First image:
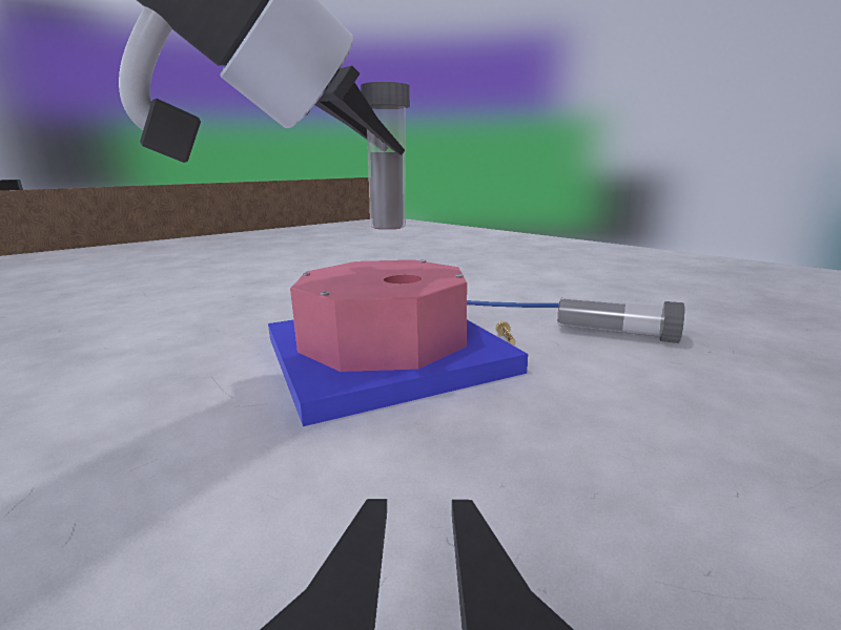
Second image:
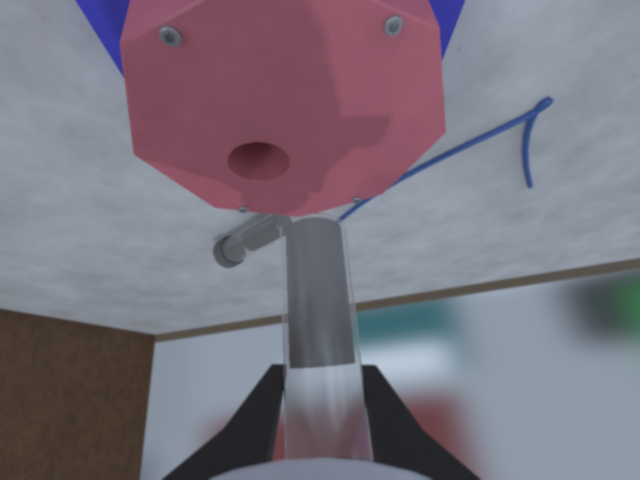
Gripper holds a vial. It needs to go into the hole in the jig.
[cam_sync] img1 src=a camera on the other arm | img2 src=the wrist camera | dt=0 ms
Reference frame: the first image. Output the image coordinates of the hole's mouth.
(402, 279)

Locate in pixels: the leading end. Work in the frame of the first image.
(388, 227)

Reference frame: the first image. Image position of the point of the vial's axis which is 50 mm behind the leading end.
(386, 152)

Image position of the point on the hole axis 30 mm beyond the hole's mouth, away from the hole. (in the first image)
(401, 235)

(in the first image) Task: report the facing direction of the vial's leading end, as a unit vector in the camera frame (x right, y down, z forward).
[0.00, 0.94, 0.33]

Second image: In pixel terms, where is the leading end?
(313, 226)

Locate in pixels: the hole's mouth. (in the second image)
(259, 163)

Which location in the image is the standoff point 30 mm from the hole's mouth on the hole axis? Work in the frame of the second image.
(260, 224)

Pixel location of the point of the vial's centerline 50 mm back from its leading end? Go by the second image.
(322, 365)

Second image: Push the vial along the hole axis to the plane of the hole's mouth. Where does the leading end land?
(305, 157)

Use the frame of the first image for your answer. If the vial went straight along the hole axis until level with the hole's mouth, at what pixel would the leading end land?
(390, 273)

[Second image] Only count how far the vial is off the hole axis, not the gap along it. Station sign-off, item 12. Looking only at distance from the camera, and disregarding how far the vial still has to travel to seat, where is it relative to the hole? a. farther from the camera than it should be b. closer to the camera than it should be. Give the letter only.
b

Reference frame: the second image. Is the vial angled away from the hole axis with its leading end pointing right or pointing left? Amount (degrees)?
right, 1.8 degrees

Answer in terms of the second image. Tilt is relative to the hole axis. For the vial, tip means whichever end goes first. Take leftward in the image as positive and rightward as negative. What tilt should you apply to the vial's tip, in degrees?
1.8°

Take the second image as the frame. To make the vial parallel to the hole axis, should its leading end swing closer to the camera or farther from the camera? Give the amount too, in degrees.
farther, 1.0 degrees

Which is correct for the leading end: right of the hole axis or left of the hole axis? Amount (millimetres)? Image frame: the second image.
right, 20.2 mm

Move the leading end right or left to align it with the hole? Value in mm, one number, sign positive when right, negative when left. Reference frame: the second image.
-20.2

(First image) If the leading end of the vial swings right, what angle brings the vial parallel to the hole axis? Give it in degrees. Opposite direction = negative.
1.5

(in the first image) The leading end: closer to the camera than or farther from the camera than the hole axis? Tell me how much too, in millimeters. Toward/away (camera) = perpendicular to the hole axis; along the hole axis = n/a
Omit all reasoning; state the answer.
farther, 18.4 mm
